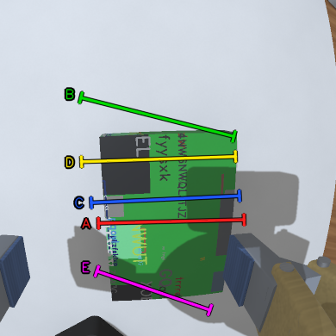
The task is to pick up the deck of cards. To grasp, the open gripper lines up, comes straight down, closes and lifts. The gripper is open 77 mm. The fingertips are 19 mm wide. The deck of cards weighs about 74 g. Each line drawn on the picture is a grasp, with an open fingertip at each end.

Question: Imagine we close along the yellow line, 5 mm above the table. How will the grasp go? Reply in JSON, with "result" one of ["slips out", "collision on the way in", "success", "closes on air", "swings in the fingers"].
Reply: {"result": "success"}
